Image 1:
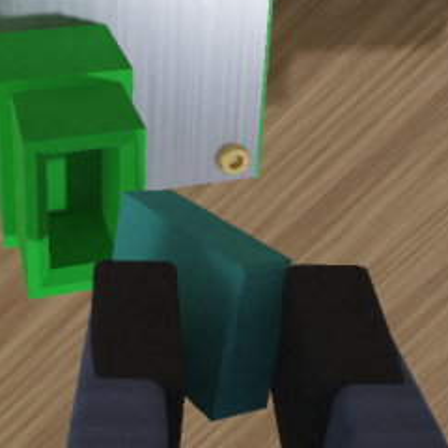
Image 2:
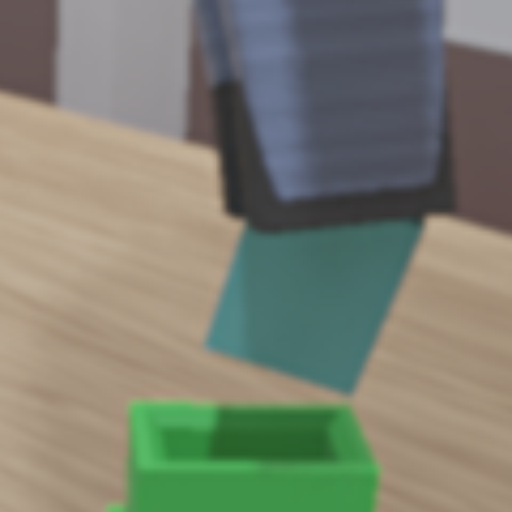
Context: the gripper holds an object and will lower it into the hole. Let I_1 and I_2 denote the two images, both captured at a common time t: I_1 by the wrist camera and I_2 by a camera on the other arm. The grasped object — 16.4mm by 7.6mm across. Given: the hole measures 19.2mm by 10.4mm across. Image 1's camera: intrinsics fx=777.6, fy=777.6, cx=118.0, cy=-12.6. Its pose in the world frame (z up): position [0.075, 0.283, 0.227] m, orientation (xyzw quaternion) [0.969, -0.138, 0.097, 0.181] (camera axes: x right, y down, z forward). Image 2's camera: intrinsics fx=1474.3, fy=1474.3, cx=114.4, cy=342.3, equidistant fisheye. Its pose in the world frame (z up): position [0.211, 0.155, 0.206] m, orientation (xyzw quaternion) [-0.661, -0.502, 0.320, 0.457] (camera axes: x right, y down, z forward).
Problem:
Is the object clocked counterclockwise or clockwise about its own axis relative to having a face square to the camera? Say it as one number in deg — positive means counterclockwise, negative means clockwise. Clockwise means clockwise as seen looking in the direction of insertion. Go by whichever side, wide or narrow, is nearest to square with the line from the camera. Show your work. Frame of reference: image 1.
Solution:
Across its leading end, its midline runs from x=125, y=308 to x=144, y=193
Square to the camera, that would run from x=100, y=303 to x=168, y=201
So it's rolled about 32° counterclockwise
Answer: 32
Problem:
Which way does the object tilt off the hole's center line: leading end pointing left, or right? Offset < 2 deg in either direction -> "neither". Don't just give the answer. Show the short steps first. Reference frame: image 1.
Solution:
Leading end at x=135, y=251
20 mm back along its center line: x=236, y=327
If it were straight, that would be at x=183, y=372
The difference has a component of 65.7 px right
At about 9.46 px/mm, that's 65.7 / 9.46 = 6.9 mm
Its rear end leans asin(6.9 / 20) = 20° that way, so its leading end points left
Answer: left
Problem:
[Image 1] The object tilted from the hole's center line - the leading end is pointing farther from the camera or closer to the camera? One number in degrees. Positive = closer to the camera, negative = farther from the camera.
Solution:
-4
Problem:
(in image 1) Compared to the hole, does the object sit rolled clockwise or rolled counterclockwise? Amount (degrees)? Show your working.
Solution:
Across its leading end, its midline runs from x=125, y=308 to x=144, y=193
Matched to the hole, that would run from x=138, y=305 to x=131, y=195
So it's rolled about 15° clockwise
Answer: clockwise, 15 deg
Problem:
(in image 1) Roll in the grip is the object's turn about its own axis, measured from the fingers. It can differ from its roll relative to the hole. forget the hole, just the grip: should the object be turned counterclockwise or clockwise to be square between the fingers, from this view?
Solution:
counterclockwise
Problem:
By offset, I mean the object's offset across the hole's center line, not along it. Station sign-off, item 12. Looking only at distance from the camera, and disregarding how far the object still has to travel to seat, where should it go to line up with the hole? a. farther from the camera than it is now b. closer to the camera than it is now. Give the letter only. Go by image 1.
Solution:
a
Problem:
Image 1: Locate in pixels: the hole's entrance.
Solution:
x=86, y=215
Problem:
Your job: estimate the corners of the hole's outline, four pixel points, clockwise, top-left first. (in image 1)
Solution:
x=48, y=161, x=122, y=152, x=121, y=266, x=51, y=277
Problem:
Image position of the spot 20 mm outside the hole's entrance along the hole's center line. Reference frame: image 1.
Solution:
x=120, y=316
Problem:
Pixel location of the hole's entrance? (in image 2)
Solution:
x=250, y=434
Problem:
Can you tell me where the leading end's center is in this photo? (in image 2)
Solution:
x=281, y=355
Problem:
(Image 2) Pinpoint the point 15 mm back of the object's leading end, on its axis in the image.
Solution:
x=324, y=242
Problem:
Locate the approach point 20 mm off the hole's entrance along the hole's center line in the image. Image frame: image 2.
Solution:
x=264, y=263
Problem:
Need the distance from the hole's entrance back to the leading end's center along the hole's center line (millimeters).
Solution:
11.3 mm
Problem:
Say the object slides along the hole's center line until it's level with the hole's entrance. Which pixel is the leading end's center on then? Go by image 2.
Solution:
x=272, y=451
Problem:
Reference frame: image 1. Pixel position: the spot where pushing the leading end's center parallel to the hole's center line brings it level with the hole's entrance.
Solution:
x=114, y=200
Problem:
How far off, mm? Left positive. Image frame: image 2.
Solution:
-2.6 mm
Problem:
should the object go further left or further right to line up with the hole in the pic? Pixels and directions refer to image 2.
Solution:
further left
